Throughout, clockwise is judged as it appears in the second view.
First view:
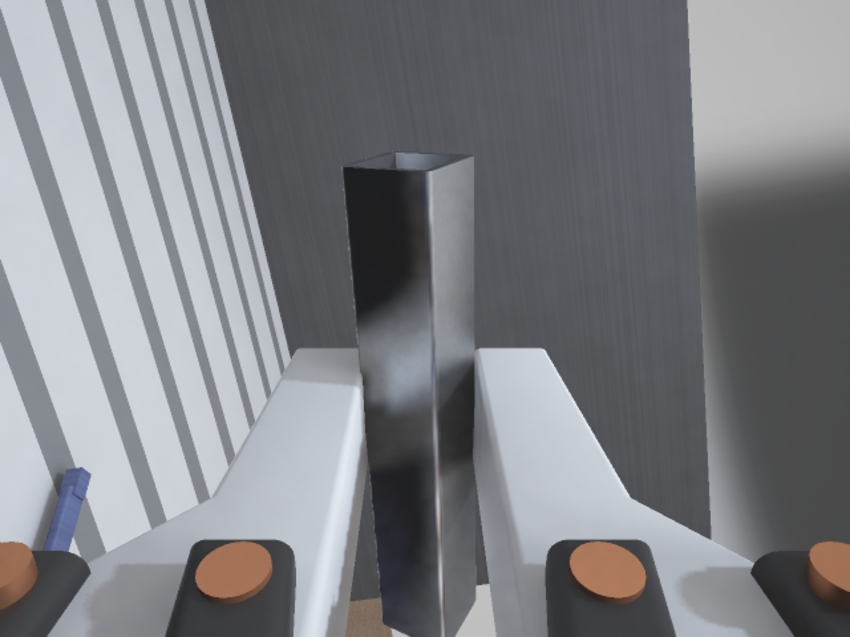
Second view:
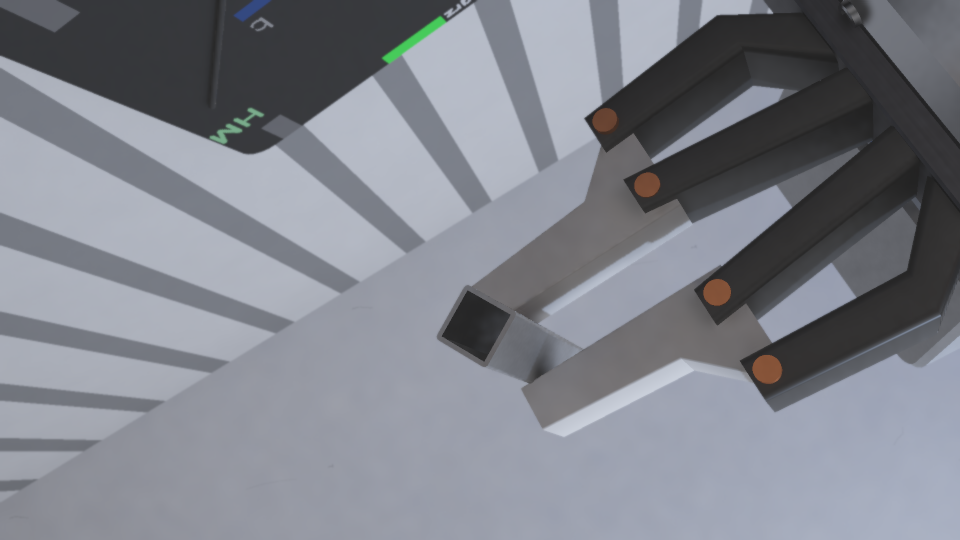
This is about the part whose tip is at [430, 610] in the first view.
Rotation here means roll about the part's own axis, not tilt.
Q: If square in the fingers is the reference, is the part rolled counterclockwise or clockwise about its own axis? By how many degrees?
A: counterclockwise, 29°

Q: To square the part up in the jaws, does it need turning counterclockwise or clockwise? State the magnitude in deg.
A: clockwise, 29°

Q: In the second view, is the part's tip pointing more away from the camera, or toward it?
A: toward
